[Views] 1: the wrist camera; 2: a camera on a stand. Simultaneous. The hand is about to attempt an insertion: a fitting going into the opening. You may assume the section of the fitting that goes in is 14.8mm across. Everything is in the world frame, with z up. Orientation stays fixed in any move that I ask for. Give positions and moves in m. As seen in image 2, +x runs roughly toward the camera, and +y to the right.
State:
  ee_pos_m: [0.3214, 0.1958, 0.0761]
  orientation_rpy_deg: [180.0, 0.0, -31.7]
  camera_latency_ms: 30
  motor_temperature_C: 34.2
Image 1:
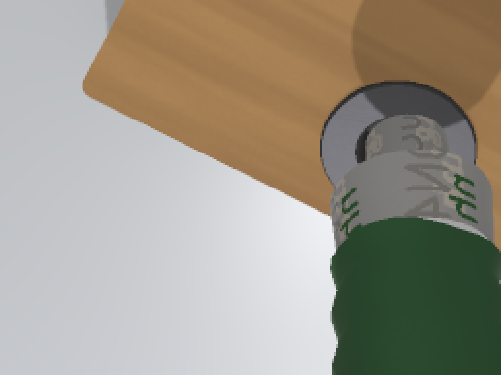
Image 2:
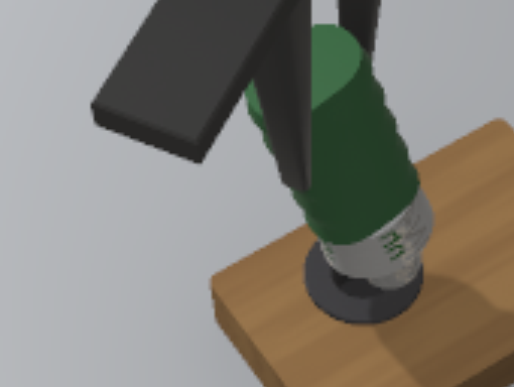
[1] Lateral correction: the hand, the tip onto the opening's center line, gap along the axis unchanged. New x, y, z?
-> [0.3151, 0.1891, 0.0761]
